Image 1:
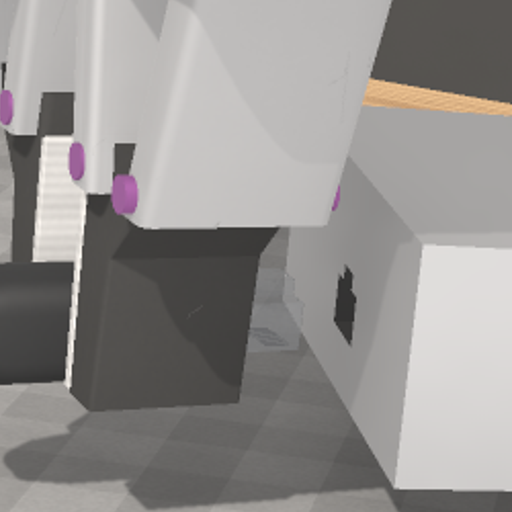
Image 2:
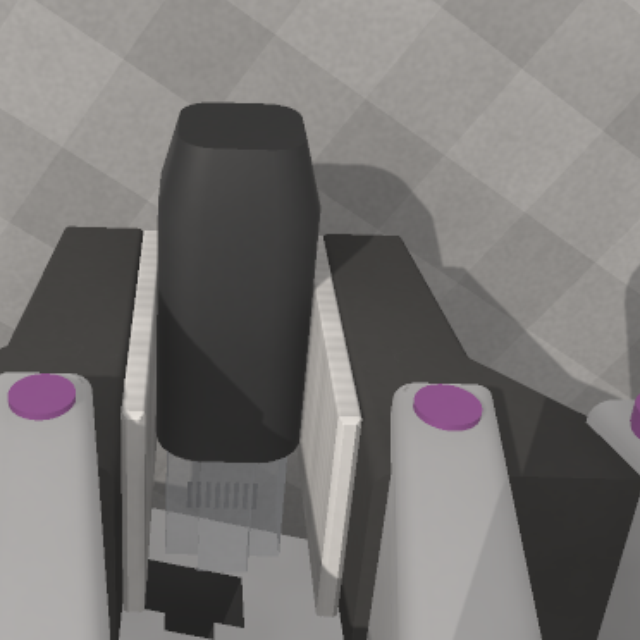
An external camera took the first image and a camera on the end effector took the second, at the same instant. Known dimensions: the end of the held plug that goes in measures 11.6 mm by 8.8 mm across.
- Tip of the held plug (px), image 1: (284,312)
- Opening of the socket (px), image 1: (344,309)
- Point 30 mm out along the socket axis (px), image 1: (119,300)
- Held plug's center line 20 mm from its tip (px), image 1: (143,318)
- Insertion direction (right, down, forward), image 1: [0.95, 0.05, 0.32]
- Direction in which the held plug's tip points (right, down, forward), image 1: [0.85, -0.02, 0.53]
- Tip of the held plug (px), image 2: (221,533)
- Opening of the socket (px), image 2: (189,591)
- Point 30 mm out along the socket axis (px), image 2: (273,370)
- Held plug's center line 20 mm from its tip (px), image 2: (229,377)
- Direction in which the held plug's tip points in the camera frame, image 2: [-0.03, 0.89, 0.46]
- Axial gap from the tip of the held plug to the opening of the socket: 8 mm
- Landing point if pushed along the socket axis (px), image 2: (201,585)
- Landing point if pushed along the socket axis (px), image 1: (342,315)
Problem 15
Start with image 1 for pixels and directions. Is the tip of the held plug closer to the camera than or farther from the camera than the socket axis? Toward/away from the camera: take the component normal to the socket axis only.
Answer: Farther
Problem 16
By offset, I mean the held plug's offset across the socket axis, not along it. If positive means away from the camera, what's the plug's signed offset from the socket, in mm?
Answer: +2 mm
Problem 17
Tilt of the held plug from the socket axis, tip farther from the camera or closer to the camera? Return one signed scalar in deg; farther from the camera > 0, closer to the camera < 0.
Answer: +13
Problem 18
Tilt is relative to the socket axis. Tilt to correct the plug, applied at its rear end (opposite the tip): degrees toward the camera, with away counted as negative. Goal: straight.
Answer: -13°
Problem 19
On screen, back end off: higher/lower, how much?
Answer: Lower, 4°
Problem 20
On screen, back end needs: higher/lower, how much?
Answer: Higher, 4°
